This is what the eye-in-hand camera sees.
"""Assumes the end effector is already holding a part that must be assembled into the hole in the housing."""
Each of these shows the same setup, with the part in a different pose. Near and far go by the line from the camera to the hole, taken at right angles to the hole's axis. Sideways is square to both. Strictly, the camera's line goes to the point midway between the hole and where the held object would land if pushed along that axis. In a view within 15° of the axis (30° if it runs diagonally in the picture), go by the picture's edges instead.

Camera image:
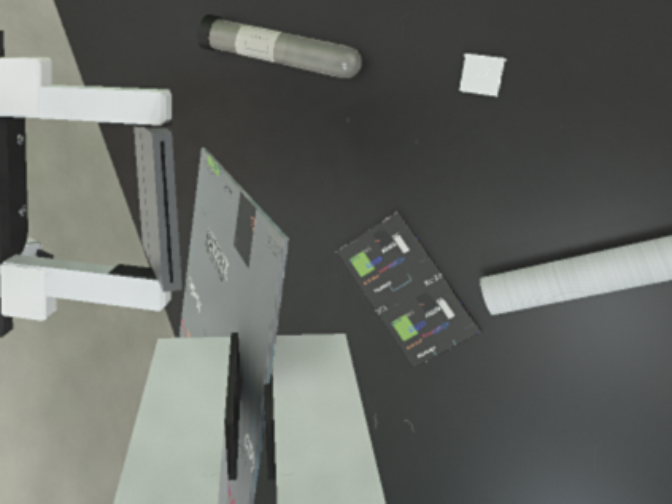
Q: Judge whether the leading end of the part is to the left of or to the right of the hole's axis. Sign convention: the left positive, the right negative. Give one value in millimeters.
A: 3

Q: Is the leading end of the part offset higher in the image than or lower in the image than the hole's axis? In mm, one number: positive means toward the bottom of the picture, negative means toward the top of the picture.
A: -7

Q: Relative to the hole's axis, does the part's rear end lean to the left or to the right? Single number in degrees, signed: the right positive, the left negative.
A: -3.8

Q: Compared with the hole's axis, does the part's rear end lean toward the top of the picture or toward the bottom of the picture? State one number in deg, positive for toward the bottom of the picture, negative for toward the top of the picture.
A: 0.7

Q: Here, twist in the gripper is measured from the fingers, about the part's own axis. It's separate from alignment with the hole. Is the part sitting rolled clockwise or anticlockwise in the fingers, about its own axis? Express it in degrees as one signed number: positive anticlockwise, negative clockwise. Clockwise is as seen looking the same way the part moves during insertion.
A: -9.9

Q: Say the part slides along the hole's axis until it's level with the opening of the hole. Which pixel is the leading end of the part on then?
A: (159, 194)

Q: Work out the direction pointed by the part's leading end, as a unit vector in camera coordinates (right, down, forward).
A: [-0.18, -0.12, 0.98]

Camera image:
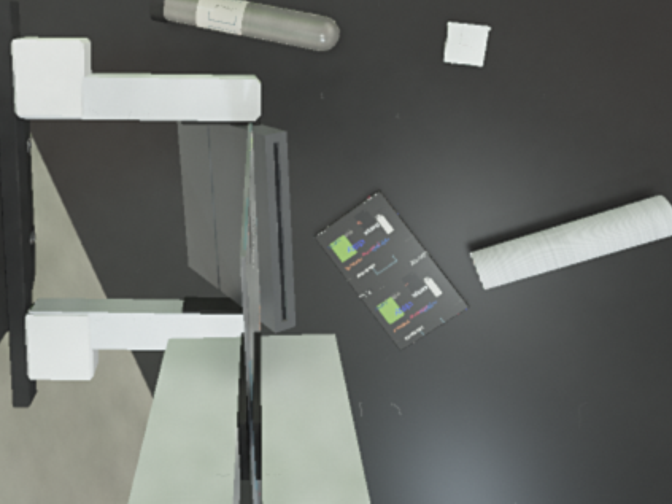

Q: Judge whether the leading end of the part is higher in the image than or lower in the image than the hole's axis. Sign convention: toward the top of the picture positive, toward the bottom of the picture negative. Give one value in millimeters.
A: 1

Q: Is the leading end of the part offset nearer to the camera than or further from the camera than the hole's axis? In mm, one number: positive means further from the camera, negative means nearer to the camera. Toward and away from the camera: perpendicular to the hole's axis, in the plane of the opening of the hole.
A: -13

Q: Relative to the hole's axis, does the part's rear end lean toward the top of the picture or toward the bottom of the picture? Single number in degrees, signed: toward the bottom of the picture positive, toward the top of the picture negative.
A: 19.1

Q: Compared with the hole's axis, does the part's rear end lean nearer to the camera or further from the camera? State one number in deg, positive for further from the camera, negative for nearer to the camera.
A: -24.9

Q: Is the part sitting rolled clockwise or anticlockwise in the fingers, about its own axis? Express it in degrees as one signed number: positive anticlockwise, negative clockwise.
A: 0.0

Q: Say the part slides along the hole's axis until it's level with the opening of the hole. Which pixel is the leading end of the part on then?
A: (250, 214)

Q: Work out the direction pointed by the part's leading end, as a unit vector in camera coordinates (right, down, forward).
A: [0.05, -0.23, 0.97]
